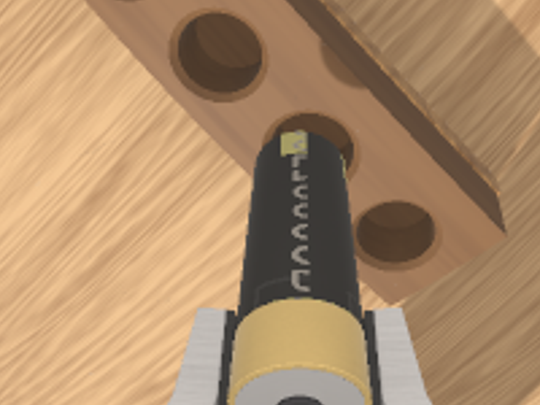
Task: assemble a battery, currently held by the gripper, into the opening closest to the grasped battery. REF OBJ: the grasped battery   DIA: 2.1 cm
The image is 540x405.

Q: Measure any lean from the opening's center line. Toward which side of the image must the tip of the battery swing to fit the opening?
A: Right
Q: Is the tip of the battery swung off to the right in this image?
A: No.
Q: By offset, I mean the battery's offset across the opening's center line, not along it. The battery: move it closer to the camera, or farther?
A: Farther
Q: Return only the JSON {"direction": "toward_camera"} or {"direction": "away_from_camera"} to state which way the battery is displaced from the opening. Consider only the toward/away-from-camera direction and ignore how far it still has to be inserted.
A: {"direction": "toward_camera"}
